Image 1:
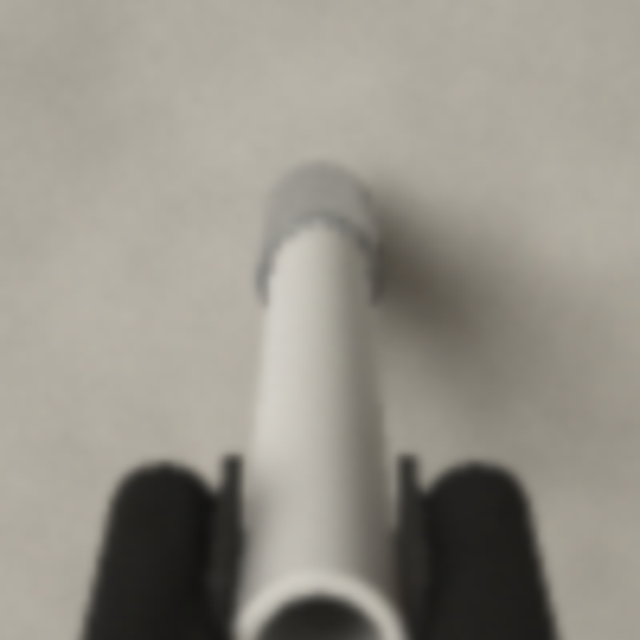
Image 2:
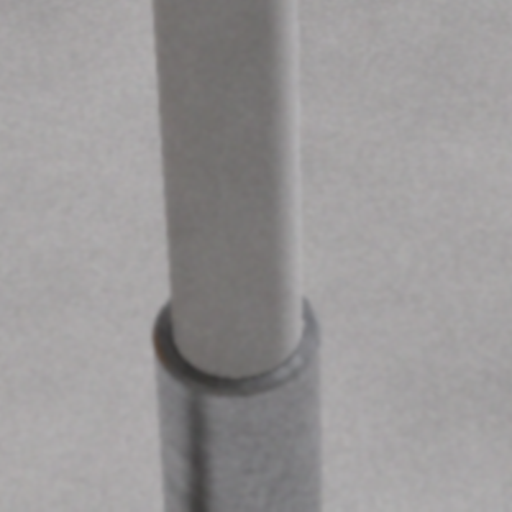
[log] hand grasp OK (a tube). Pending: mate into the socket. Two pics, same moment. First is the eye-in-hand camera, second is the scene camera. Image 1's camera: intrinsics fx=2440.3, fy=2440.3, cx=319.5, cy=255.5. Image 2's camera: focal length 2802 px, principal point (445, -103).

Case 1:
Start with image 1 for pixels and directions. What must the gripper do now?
It's lined up and straight, so guide it straight in.
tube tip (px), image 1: (319, 276)
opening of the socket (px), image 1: (319, 277)
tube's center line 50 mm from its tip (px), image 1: (319, 395)
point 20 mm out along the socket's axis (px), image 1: (319, 318)
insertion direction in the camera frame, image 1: [0.00, -0.19, 0.98]
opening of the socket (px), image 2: (236, 328)
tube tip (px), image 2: (238, 328)
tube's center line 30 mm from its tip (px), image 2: (226, 44)
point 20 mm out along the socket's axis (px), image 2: (229, 145)
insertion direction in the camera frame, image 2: [-0.02, 0.77, 0.64]
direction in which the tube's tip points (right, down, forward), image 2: [-0.02, 0.77, 0.64]
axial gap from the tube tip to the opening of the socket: 0 mm
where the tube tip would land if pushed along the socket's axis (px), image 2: (238, 329)
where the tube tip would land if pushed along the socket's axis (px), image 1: (319, 276)
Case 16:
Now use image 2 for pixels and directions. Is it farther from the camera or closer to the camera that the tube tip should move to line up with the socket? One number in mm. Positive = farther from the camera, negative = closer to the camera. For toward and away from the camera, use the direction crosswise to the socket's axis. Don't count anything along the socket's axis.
0
